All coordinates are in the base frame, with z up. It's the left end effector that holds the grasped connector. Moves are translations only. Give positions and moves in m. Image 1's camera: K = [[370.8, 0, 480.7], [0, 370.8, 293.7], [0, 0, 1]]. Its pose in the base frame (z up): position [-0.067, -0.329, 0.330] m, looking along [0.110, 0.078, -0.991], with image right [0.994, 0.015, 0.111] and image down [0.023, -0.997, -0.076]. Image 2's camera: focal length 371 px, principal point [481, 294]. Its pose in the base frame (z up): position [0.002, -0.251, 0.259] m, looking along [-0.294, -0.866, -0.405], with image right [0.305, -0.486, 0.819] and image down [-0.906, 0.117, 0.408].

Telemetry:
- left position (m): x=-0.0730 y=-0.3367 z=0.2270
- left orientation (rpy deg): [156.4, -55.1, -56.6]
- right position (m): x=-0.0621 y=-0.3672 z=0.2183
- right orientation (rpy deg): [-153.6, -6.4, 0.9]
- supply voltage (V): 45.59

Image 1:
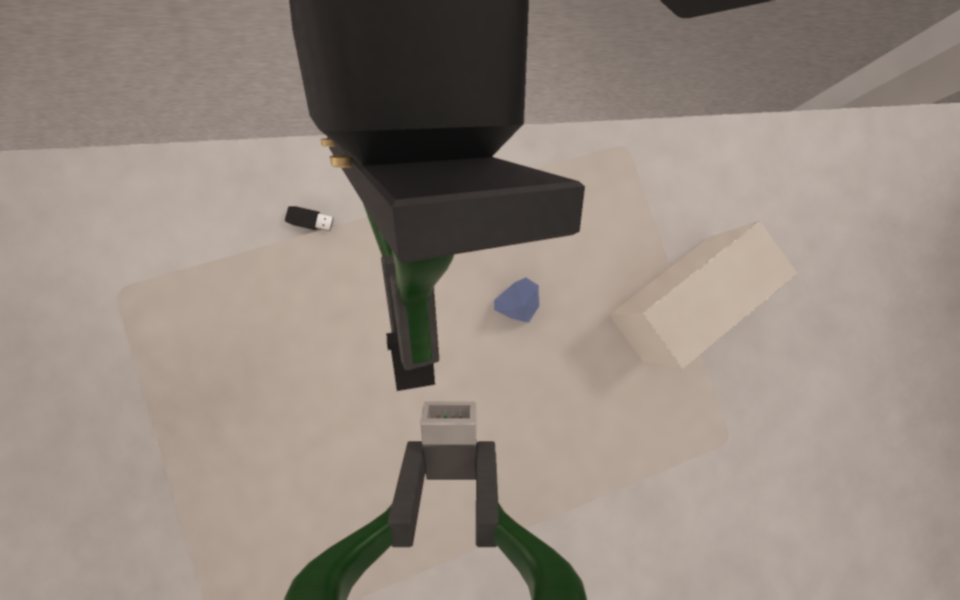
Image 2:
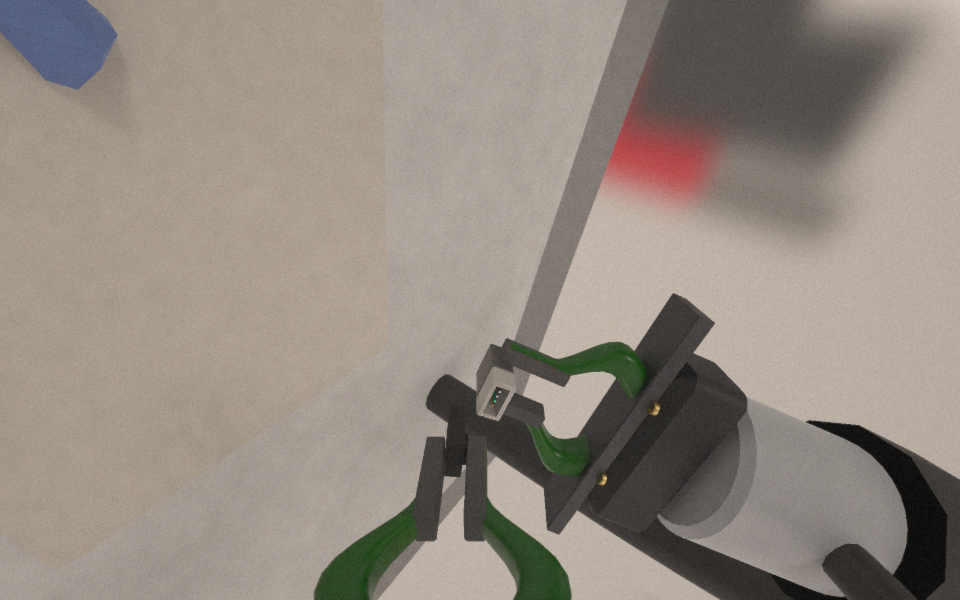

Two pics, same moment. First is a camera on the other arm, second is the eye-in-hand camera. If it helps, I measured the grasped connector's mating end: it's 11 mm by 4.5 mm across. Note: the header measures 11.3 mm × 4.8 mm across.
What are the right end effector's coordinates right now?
x=-0.0621 y=-0.3672 z=0.2183
